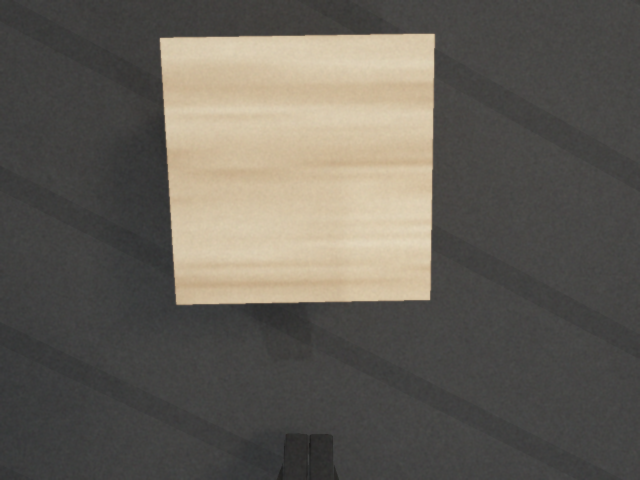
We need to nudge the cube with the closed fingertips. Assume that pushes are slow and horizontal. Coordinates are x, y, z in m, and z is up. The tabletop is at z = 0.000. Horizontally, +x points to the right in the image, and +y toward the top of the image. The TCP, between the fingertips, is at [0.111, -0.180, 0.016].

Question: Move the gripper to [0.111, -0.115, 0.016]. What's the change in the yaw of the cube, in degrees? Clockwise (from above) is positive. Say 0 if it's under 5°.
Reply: 0

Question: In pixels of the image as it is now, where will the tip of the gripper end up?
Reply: [308, 204]

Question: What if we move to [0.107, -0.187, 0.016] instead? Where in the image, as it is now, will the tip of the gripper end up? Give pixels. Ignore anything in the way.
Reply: [297, 468]

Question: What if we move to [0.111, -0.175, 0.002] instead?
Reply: [309, 404]

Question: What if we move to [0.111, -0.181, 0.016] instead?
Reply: [308, 448]

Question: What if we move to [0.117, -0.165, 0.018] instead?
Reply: [331, 397]
